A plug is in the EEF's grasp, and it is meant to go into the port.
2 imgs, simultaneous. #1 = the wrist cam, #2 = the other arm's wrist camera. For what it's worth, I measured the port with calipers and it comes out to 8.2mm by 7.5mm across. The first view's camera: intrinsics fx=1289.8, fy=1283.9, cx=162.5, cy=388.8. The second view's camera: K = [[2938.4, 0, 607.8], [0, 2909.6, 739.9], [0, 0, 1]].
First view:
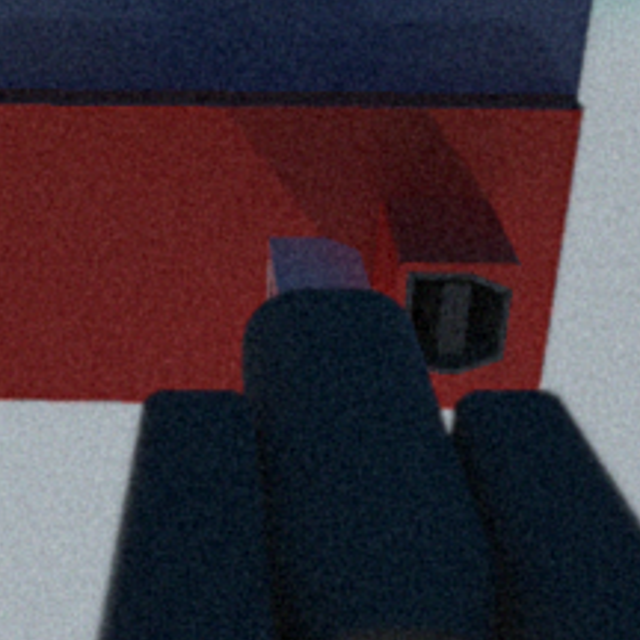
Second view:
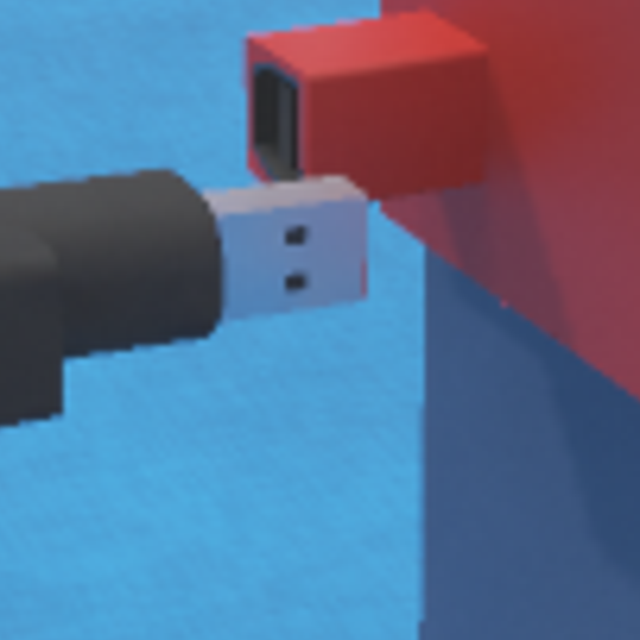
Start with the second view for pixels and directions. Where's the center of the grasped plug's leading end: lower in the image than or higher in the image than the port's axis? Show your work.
Tip at (347, 230), port at (276, 125)
Gap along the axis ≈ 0.3 mm
Pushed straight in, it lands at (351, 229)
Its miss has a component of 116.1 px toward the bottom of the picture
Scale that way ≈ 13.87 px/mm
Offset = 116.1 / 13.87 = 8.4 mm
So: lower
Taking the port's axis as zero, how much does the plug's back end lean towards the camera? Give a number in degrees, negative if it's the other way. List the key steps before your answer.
Tip at (347, 230)
10 mm back along its center line: (218, 248)
If it were straight, that would be at (220, 253)
The difference has a component of 1.5 px further from the camera
At about 5.55 px/mm, that's 1.5 / 5.55 = 0.3 mm
Its back end leans asin(0.3 / 10) = 2° that way, so its tip points nearer to the camera
So: -2
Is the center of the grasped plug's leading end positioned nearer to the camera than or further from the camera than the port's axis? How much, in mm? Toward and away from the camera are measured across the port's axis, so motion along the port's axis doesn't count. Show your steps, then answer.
The second view: tip at (347, 230), port at (276, 125)
The first view: tip at (311, 280), port at (455, 324)
Let g be the gap along the axis, d the offset away from the second view's camera, and s the offset downward in the second view
s ≈ 8.4 mm
In the second view it looks -3.7 mm out along the axis: 0.91 g + 0.41 d - 0.01 s = -3.7
In the first view it looks -9.7 mm across the axis (right is positive): 1.0 d - 0.02 s = -9.7
Solving: g = 0.3 mm, d = -9.5 mm
So: 9.5 mm nearer
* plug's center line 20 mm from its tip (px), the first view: (337, 406)
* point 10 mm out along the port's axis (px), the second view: (151, 144)
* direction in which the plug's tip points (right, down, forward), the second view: [0.87, -0.21, 0.45]
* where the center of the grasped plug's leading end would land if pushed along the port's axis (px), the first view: (311, 279)
